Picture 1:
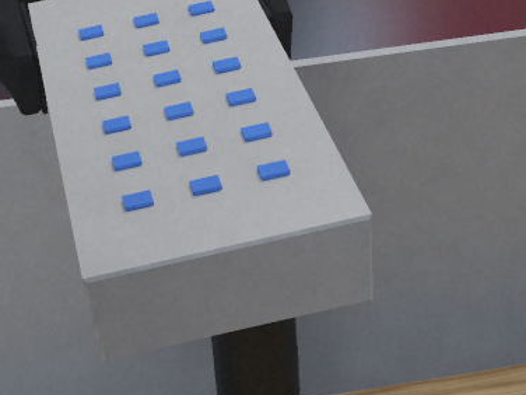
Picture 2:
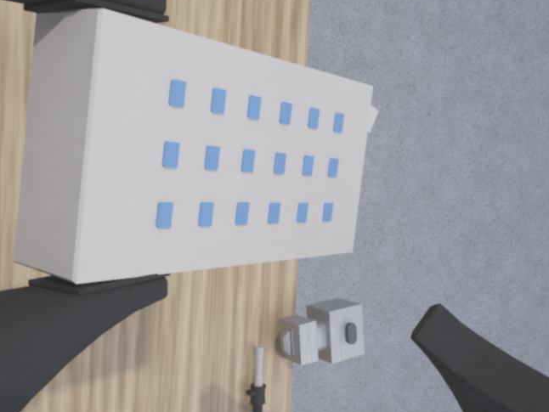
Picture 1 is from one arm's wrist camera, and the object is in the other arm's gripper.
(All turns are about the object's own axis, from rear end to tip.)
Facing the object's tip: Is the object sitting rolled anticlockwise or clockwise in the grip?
anticlockwise
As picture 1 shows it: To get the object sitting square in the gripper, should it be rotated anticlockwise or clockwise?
clockwise
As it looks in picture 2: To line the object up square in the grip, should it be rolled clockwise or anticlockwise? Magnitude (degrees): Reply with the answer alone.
anticlockwise, 5°
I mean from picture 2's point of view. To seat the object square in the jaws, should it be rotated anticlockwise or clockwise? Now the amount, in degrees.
anticlockwise, 5°
